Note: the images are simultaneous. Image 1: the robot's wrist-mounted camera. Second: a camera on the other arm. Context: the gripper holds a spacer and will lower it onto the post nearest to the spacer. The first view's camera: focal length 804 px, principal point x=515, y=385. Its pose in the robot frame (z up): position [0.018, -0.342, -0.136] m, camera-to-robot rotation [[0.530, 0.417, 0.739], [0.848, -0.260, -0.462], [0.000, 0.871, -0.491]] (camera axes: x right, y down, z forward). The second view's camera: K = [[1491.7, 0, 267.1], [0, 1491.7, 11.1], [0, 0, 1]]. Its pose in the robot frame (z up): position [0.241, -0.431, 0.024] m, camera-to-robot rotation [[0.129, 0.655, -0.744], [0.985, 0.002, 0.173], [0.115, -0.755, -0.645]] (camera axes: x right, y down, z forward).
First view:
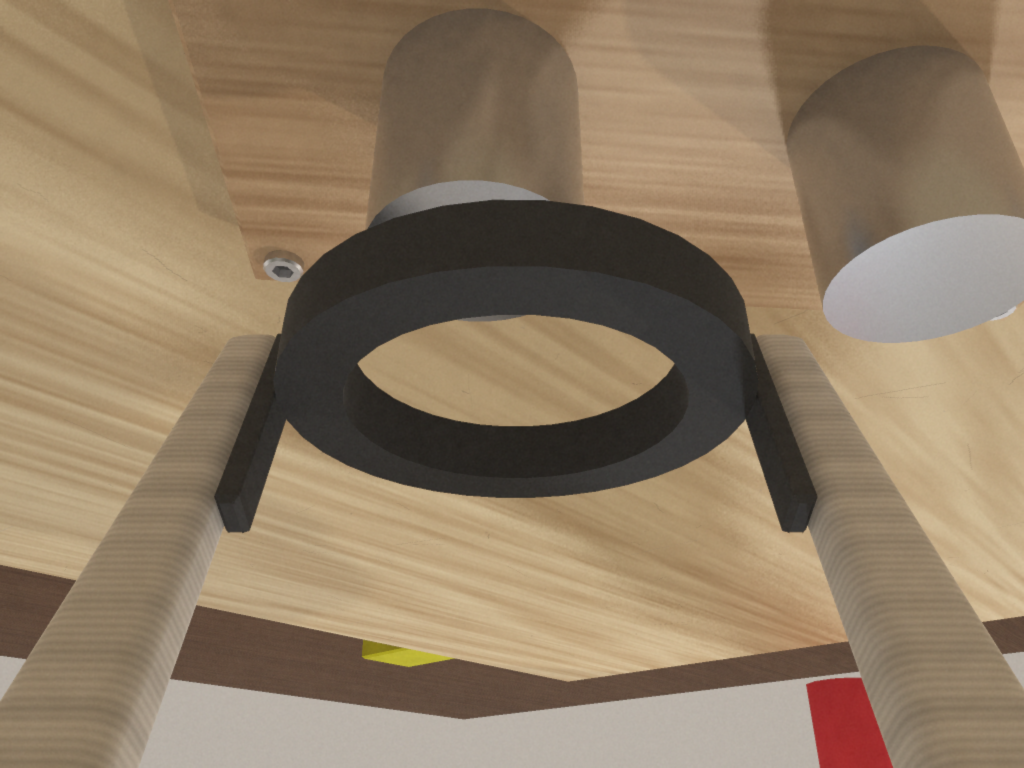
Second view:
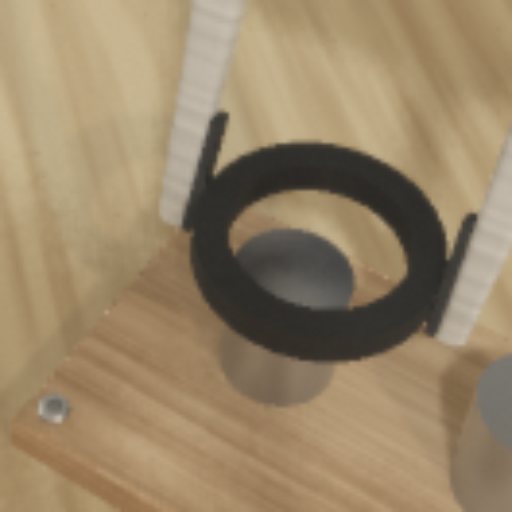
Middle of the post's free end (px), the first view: x=475, y=259
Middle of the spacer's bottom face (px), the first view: x=515, y=353
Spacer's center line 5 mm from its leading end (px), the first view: x=515, y=397
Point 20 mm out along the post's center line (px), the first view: x=470, y=435
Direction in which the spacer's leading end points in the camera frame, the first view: [0.00, -0.87, 0.49]
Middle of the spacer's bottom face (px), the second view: x=315, y=258
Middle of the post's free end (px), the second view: x=293, y=275
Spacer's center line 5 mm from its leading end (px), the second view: x=319, y=240
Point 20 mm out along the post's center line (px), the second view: x=307, y=201
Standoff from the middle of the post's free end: 9.8 mm
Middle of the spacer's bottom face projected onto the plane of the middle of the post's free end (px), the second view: x=308, y=293
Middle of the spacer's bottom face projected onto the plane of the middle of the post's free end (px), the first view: x=515, y=273
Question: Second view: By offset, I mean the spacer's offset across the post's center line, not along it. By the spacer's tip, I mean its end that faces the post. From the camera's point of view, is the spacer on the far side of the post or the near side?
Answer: The near side
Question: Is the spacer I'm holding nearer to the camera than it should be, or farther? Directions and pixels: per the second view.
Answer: It's nearer than it should be.
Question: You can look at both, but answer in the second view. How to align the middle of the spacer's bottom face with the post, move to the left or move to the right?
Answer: Left
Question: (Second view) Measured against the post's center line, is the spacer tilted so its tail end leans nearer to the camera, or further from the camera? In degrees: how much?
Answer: 0 deg
